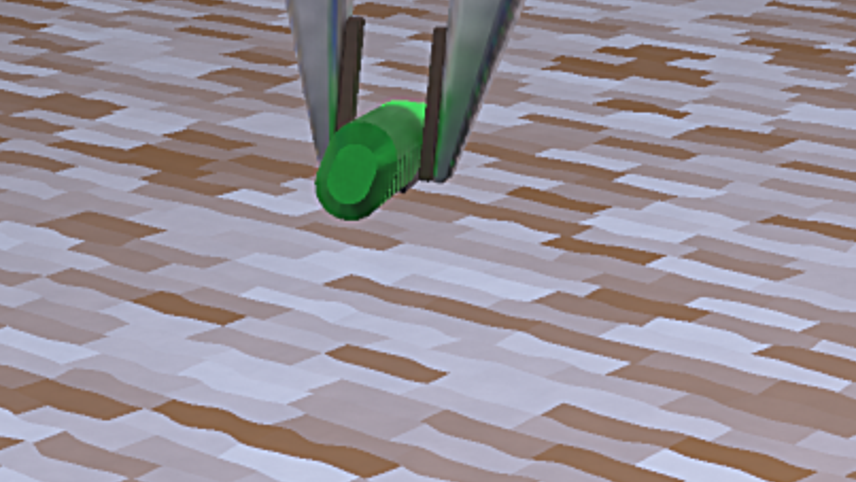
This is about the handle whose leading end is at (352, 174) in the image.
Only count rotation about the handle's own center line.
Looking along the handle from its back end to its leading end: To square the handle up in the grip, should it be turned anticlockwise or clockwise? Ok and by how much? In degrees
Clockwise, 17°
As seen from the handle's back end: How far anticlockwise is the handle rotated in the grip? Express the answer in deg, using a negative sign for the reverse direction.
17
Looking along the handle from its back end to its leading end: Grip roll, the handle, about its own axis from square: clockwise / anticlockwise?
Anticlockwise
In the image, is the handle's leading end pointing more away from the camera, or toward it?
Toward
